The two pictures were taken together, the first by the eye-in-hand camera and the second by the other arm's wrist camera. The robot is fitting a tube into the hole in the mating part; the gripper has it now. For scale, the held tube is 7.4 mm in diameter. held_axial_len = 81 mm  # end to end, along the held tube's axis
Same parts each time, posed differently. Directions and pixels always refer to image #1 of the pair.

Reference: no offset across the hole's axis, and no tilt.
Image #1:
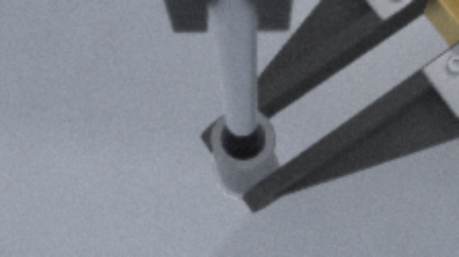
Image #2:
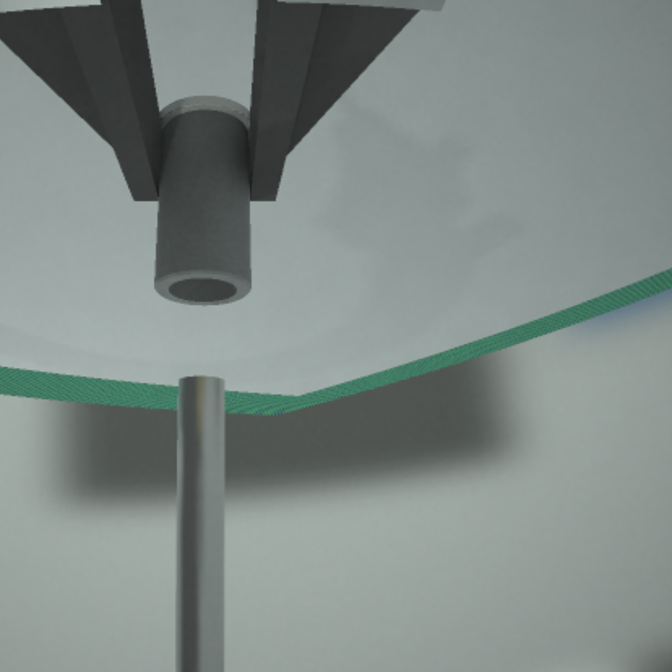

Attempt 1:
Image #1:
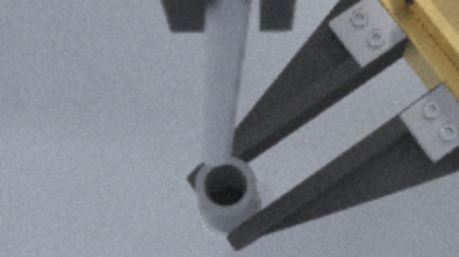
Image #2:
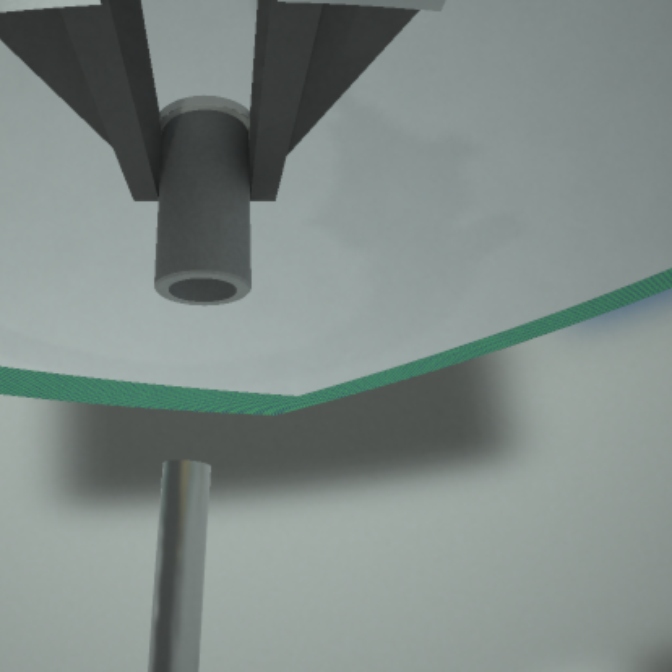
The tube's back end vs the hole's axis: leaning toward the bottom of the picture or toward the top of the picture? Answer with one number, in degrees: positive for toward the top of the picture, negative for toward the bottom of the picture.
7

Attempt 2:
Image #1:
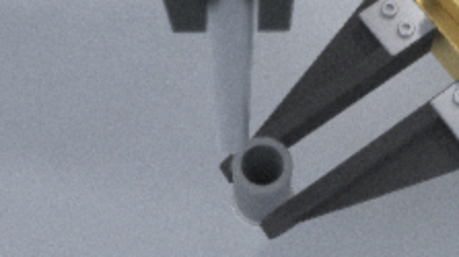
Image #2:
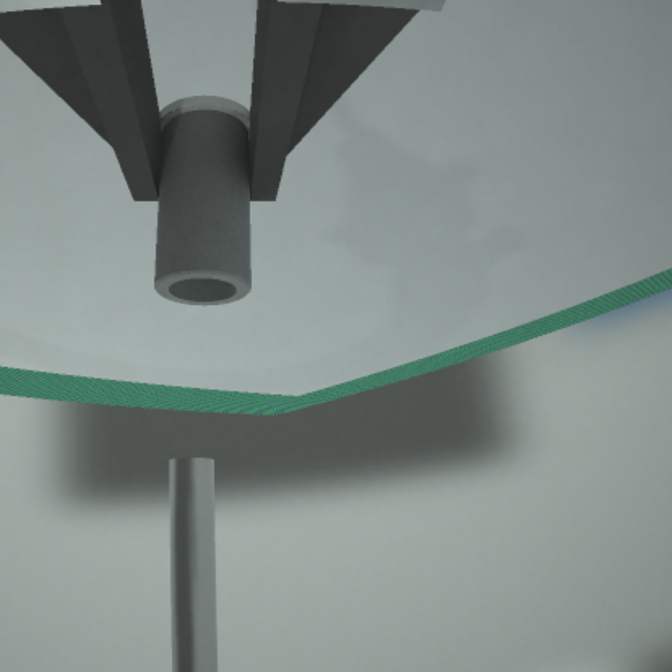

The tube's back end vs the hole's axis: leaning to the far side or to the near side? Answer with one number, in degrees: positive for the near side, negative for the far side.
0

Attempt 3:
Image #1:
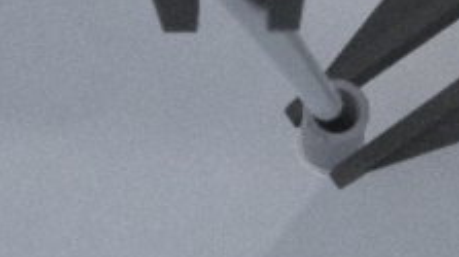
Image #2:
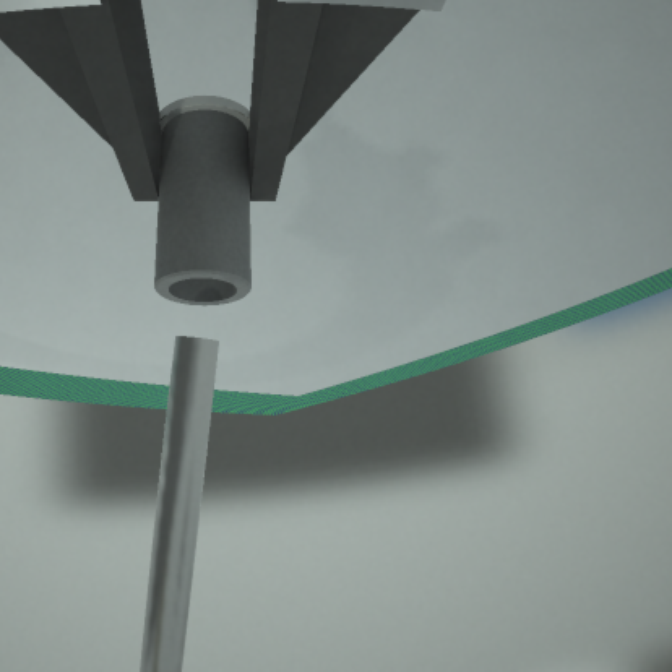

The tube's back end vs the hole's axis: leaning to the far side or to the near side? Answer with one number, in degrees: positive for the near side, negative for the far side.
4

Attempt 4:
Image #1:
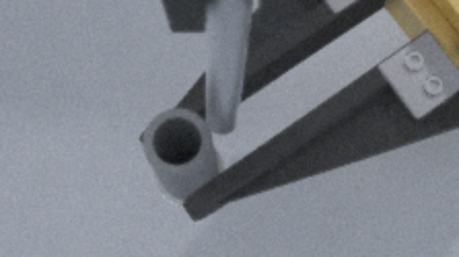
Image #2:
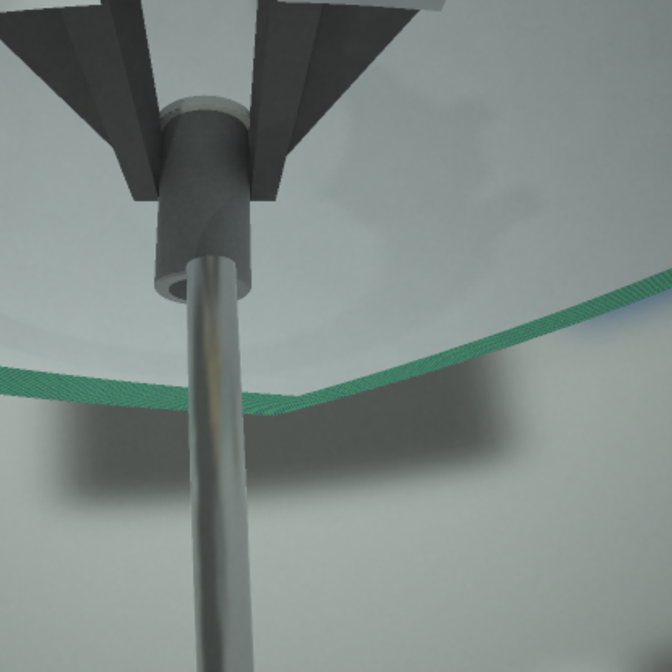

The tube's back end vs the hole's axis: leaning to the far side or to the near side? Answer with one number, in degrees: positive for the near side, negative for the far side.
1

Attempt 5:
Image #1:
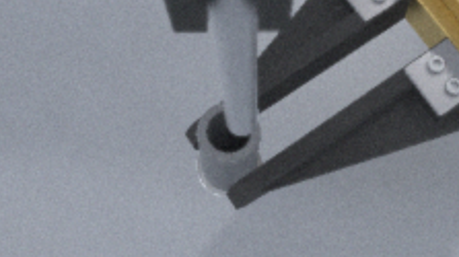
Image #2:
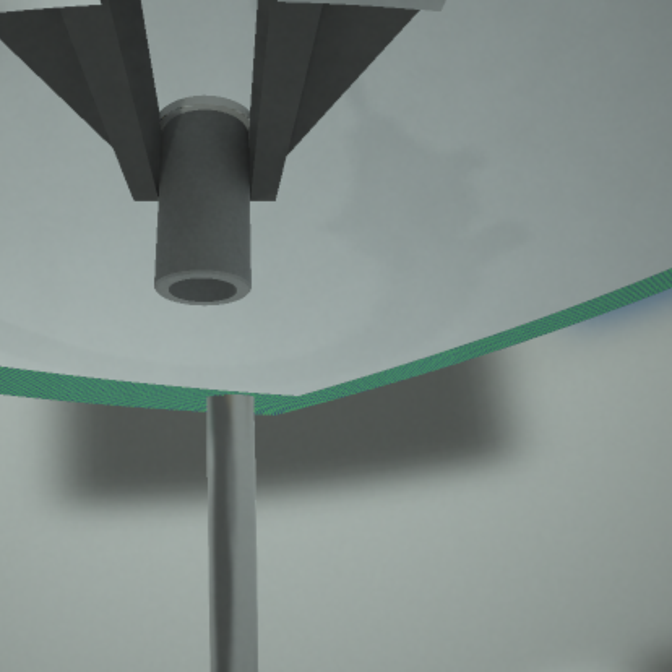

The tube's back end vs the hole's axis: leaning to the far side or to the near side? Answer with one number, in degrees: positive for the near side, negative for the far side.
2
